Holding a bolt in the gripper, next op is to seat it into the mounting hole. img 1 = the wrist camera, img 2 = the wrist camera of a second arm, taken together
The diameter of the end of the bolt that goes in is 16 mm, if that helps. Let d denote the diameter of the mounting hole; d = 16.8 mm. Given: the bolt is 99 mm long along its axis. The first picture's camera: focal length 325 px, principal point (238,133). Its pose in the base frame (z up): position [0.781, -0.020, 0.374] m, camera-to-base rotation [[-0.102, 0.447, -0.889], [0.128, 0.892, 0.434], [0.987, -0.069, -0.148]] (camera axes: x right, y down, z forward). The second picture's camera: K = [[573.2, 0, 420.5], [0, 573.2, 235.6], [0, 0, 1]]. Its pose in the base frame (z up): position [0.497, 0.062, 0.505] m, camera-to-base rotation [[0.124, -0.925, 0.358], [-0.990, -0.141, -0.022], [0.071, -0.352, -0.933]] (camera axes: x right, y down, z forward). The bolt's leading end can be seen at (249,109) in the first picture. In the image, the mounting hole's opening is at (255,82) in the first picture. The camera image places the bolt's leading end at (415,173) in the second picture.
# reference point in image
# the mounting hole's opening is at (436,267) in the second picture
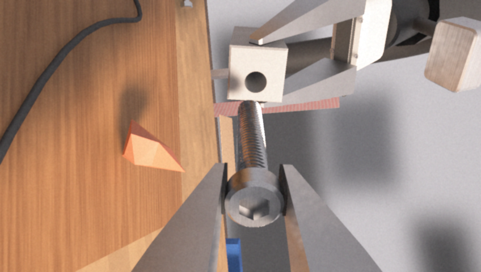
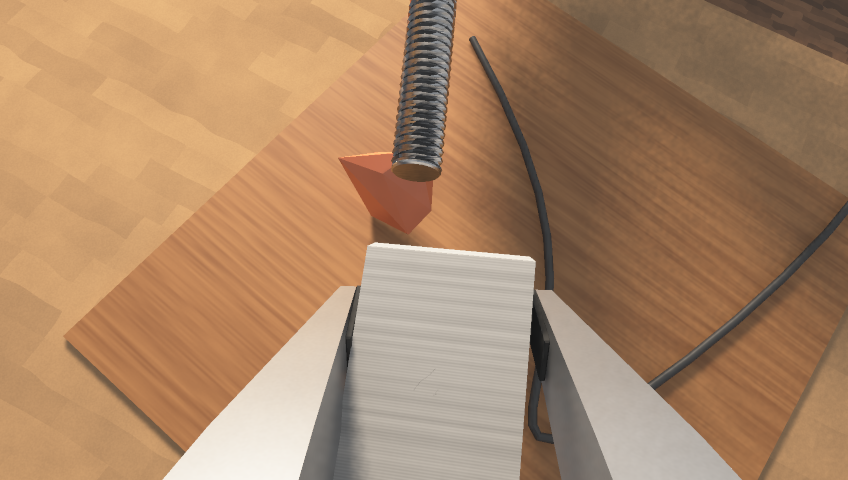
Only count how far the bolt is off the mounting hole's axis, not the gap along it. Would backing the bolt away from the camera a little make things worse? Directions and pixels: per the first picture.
Yes

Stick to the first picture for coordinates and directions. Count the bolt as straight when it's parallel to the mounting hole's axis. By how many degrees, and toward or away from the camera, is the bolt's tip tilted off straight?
2 degrees, toward the camera.

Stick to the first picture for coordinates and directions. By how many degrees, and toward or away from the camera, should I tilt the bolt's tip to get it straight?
2 degrees, away from the camera.

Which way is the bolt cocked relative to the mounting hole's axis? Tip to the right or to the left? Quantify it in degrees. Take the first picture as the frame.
1 degree left

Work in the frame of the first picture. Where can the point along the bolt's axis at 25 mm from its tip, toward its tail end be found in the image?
(250,126)

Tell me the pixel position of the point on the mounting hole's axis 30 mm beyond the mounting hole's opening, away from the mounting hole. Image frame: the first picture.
(256,95)

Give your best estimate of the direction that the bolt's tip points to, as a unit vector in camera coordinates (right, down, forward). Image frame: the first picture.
[0.01, -0.47, 0.88]

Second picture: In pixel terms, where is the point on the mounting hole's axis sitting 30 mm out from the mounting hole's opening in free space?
(449,169)

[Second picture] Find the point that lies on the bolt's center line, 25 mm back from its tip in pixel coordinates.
(423,99)

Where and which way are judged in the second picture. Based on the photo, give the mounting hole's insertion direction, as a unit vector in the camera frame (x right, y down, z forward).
[-0.13, 0.95, -0.29]

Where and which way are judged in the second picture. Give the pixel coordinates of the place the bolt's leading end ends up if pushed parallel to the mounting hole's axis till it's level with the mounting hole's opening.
(402,267)

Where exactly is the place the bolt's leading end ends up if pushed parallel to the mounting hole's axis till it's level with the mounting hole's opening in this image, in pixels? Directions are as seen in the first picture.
(249,95)

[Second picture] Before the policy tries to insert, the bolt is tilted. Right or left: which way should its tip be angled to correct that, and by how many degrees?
Left, 2 degrees

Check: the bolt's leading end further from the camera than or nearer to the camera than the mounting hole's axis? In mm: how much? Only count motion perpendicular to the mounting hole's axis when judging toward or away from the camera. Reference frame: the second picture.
5.8 mm further

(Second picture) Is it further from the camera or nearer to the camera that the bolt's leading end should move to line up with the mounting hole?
Nearer

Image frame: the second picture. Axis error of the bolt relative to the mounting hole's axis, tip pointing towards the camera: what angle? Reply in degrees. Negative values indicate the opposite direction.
-1
